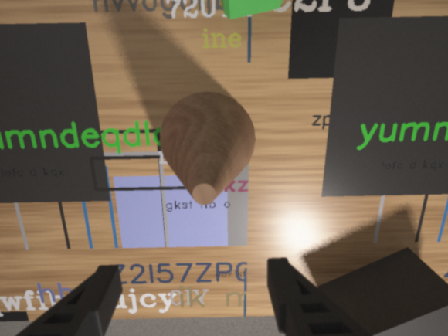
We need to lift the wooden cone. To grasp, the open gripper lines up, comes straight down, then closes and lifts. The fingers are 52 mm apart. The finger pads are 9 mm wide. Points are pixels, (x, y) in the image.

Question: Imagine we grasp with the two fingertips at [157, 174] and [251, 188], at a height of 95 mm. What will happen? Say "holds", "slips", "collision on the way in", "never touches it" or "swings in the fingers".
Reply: holds
